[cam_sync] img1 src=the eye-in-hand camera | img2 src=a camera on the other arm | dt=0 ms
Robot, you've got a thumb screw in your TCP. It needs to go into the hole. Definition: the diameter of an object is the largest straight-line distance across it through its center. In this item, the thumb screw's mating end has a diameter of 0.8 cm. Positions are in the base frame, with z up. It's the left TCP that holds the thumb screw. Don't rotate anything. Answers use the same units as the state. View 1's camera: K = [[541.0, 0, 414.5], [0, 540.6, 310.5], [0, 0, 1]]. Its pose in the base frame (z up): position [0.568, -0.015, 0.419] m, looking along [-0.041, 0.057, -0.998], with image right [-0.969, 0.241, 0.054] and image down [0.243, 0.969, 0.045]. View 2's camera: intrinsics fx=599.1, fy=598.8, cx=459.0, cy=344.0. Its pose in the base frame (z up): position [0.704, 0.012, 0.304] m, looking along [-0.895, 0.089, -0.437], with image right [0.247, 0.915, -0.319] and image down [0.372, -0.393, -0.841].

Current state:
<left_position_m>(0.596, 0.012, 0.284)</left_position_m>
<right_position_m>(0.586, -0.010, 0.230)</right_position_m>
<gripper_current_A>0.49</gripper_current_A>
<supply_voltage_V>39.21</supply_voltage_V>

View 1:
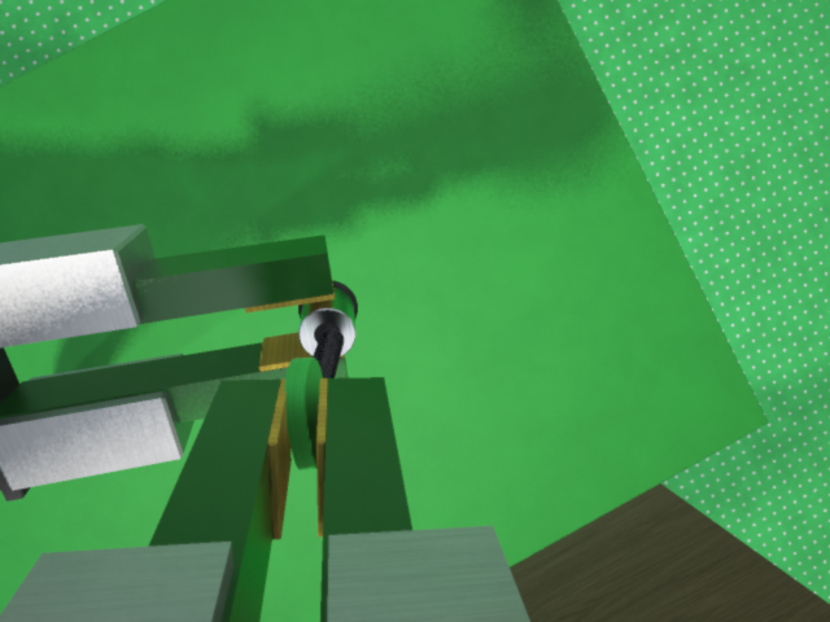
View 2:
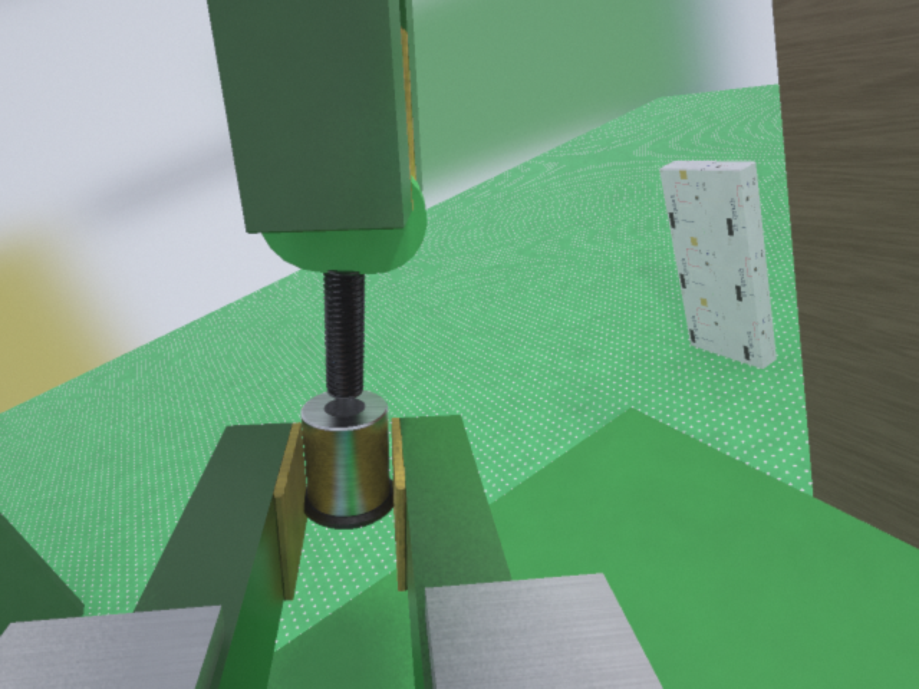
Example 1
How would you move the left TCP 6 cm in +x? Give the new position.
(0.656, 0.012, 0.284)
